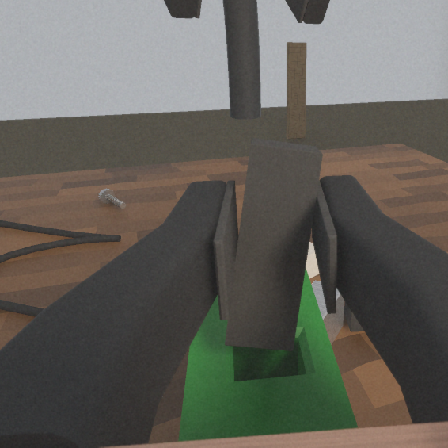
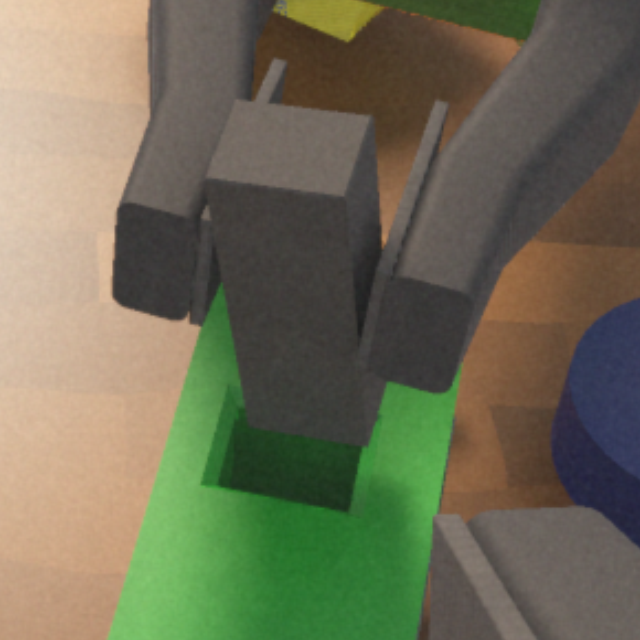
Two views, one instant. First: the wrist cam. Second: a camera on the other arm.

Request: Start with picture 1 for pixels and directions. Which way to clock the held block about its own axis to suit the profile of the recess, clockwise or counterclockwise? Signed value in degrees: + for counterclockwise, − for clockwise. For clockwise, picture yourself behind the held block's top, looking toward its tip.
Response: +5
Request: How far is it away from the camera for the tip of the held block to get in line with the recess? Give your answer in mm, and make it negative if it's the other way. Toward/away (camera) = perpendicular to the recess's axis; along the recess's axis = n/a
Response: +2.9
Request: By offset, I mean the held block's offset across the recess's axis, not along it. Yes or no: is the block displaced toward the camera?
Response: Yes
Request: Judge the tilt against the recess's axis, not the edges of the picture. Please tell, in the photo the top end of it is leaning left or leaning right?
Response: right
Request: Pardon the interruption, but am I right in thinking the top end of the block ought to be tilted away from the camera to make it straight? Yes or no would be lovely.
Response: No
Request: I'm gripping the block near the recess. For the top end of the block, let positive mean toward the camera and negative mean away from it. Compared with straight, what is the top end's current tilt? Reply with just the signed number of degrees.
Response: -7
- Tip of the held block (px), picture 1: [259, 334]
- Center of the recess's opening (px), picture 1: [268, 352]
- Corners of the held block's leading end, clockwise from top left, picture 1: [228, 319], [289, 325], [292, 352], [224, 346]
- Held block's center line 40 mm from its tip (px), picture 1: [282, 169]
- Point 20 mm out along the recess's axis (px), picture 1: [267, 280]
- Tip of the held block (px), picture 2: [320, 399]
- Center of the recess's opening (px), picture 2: [293, 449]
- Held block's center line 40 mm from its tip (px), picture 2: [293, 183]
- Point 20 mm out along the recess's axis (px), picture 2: [307, 344]
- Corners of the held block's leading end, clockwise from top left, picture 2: [274, 352], [391, 371], [368, 448], [248, 428]
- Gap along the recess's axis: 7.3 mm
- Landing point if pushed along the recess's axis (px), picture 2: [314, 436]
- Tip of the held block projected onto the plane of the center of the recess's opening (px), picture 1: [259, 360]
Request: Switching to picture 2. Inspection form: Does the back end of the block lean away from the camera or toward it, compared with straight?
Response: The back end leans 6° toward the camera.
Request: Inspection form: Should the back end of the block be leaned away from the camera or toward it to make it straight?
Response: The back end should be leaned 6° away from the camera.
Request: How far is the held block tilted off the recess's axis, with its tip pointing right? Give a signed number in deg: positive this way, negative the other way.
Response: +9
